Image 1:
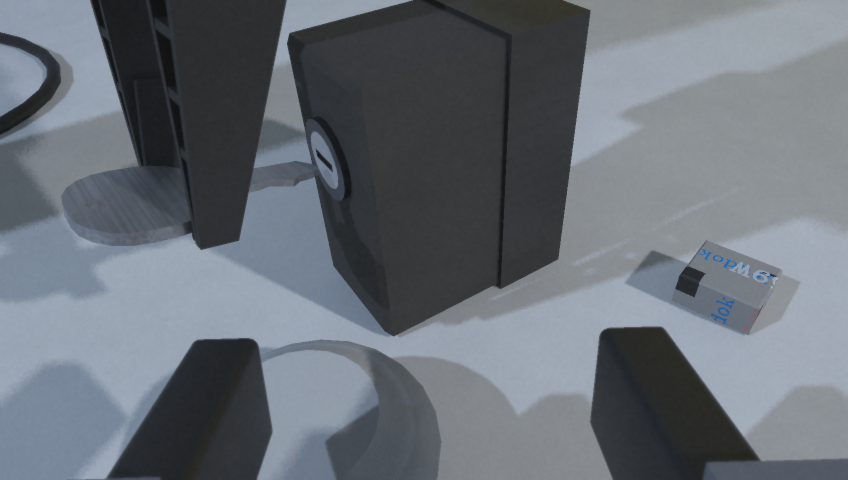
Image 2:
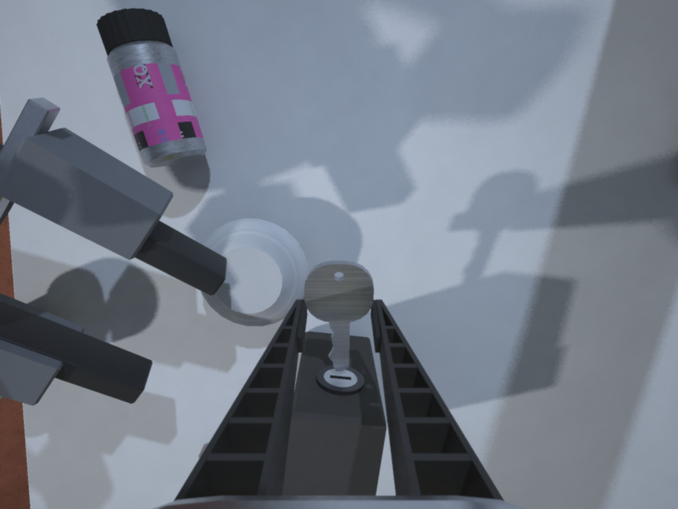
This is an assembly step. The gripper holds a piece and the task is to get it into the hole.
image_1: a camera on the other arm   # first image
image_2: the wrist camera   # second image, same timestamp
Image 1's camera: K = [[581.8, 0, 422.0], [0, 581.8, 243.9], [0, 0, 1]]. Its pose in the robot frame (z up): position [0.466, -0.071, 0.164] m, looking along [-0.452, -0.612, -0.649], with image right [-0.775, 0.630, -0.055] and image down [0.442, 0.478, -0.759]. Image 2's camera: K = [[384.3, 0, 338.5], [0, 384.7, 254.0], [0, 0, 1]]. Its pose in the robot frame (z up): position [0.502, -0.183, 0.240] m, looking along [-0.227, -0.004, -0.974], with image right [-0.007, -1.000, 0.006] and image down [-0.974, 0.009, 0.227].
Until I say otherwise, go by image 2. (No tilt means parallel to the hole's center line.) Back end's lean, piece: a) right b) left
b

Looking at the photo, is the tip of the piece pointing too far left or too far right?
It's pointing too far right.

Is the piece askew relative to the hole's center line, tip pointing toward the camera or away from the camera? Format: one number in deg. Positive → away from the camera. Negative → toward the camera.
15

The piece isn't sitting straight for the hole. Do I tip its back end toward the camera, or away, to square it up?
Away

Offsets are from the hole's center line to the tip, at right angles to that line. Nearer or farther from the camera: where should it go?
nearer

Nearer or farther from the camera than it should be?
farther
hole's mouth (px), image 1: (324, 160)
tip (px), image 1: (315, 169)
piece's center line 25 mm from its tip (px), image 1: (215, 188)
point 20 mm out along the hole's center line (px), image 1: (247, 188)
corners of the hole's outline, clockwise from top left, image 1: (315, 148), (331, 164), (333, 173), (317, 156)
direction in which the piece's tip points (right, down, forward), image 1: [0.77, -0.24, 0.59]
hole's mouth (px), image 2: (340, 377)
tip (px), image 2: (339, 370)
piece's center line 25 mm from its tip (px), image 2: (339, 324)
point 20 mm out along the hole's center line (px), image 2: (345, 335)
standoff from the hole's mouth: 3.0 mm
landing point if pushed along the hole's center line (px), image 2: (338, 376)
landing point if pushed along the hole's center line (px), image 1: (326, 165)
